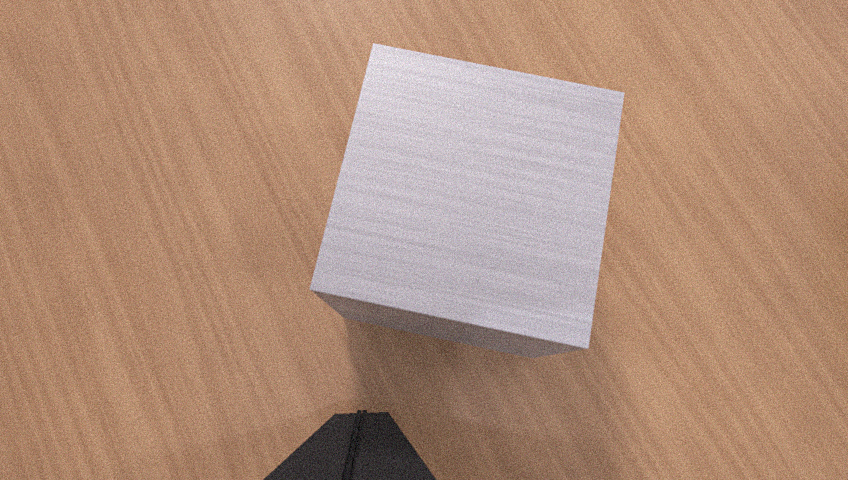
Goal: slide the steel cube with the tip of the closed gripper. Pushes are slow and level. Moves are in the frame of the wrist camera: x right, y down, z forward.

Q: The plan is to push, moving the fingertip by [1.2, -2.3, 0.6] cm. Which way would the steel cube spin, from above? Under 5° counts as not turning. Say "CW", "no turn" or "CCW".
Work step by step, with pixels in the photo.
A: The push goes from [363, 433] to [426, 303].
In the photo, it goes mostly up.
The center of mass is at [463, 221]. Projected to the push's height, it's at [457, 240].
The push's line passes through the center of mass.
Pushing up, through the center of mass, slides it with almost no turn.
Answer: no turn
